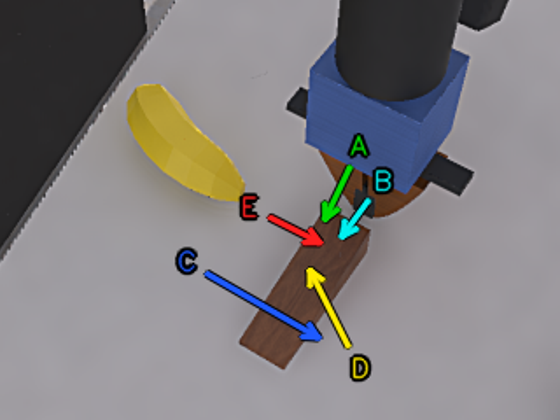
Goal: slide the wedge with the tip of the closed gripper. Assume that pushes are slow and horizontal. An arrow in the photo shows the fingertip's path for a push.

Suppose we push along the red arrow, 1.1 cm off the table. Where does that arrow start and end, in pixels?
From [270, 217] to [319, 242]

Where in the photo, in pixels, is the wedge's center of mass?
[315, 274]

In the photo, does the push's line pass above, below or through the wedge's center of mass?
Above it

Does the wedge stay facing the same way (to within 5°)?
No
